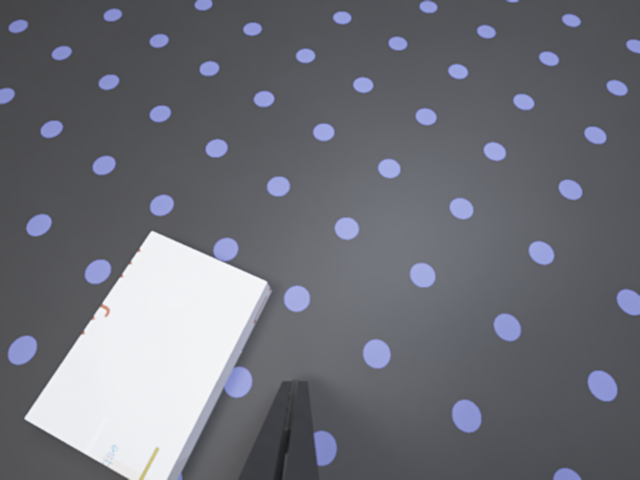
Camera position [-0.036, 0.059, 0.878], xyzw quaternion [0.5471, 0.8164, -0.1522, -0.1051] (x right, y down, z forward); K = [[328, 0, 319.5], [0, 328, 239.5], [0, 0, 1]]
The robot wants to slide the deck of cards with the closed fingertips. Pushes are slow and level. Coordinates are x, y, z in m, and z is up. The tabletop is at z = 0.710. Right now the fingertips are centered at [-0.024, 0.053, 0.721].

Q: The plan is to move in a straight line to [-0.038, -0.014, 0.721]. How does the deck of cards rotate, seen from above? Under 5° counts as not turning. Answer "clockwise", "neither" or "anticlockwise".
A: anticlockwise

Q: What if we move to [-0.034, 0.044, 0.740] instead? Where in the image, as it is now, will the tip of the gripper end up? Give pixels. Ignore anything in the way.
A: [281, 356]

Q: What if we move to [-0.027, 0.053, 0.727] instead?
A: [296, 383]

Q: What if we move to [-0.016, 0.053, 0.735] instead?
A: [284, 413]
